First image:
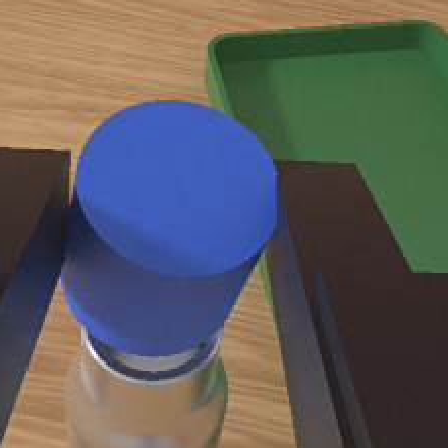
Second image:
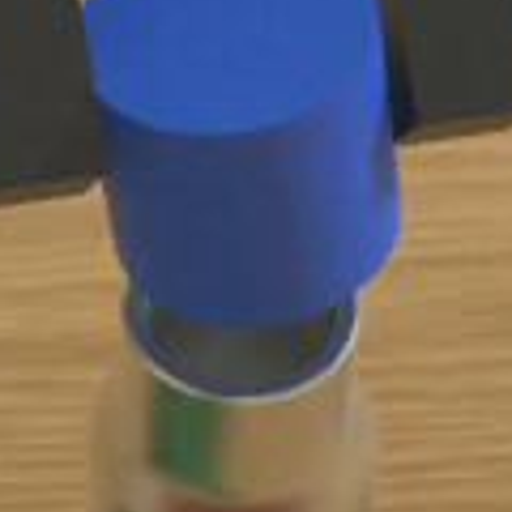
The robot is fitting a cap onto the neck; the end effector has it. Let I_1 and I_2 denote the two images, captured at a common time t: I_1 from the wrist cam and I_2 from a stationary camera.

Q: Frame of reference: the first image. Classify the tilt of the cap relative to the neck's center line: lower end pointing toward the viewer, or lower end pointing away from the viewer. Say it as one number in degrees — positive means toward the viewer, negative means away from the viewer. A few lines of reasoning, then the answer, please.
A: Lower end at (150,273)
20 mm back along its center line: (171,210)
If it were straight, that would be at (156,194)
The difference has a component of 13.4 px toward the viewer
At about 5.3 px/mm, that's 13.4 / 5.3 = 2.5 mm
Its upper end leans asin(2.5 / 20) = 7° that way, so its lower end points away from the viewer
=> -7
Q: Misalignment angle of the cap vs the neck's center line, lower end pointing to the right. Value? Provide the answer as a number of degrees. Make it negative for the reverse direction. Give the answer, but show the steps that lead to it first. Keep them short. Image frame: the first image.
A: Lower end at (150,273)
20 mm back along its center line: (171,210)
If it were straight, that would be at (156,194)
The difference has a component of 16.6 px to the right
At about 6.85 px/mm, that's 16.6 / 6.85 = 2.4 mm
Its upper end leans asin(2.4 / 20) = 7° that way, so its lower end points to the left
=> -7
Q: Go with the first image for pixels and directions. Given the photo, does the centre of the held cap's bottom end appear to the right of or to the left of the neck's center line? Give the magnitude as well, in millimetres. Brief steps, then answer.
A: Lower end at (150,273), neck at (153,318)
Gap along the axis ≈ 13.5 mm
Pushed straight on, it lands at (146,318)
Its miss has a component of 6.5 px to the left
Scale that way ≈ 5.8 px/mm
Offset = 6.5 / 5.8 = 1.1 mm
=> left, 1.1 mm
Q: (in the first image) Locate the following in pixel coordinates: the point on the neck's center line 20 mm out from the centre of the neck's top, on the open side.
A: (159,250)
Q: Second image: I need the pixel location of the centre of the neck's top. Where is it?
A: (241,303)
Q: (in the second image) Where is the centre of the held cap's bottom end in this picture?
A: (257,222)
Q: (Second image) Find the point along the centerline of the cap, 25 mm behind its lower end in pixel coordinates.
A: (228,44)
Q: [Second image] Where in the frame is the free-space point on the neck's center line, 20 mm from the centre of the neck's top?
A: (248,183)
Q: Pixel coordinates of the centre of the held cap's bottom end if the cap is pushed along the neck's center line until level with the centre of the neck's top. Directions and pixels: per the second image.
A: (252,302)
